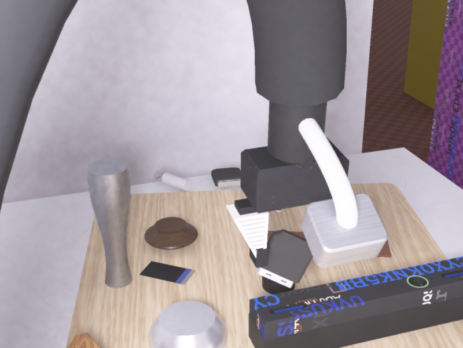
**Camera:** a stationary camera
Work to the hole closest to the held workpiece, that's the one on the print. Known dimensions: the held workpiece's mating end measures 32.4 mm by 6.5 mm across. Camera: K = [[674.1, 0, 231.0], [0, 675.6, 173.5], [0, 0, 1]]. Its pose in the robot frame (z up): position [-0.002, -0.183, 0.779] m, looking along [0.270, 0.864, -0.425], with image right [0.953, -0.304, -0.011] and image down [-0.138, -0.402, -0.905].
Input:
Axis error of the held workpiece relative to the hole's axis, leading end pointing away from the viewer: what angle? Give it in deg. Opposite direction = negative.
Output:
-15
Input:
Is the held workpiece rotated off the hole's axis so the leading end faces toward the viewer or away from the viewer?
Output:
Toward
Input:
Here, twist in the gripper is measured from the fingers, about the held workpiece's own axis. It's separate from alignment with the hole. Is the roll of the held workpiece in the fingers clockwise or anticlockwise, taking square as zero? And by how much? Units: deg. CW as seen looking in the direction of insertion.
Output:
15° clockwise
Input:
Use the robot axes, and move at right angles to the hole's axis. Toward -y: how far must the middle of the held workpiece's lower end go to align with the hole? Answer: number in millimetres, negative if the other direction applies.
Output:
9
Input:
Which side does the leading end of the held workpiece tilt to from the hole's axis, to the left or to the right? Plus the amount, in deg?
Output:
26° left
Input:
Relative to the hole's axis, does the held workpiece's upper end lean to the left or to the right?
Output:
Right
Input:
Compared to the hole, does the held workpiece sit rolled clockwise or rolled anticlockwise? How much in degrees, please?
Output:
16° clockwise
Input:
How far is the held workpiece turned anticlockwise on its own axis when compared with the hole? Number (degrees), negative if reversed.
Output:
-16
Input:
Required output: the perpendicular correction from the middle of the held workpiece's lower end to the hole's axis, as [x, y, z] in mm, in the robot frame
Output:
[10.2, -8.6, 0.0]
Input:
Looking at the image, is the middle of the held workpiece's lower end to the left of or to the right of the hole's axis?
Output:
Left
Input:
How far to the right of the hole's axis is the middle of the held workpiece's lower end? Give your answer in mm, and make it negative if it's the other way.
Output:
-13
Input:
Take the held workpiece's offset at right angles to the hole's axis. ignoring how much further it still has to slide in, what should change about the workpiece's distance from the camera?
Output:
make it closer
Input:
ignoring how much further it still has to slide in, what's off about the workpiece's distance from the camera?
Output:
it's too far
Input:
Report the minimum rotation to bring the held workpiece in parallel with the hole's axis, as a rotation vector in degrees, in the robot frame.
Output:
[3, -30, 0]
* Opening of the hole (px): [288, 308]
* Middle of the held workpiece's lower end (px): [273, 279]
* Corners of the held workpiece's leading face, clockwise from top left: [256, 270], [290, 285], [291, 288], [257, 273]
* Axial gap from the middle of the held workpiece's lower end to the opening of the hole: 25 mm
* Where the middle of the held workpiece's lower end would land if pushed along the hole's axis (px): [273, 304]
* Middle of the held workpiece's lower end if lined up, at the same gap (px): [289, 283]
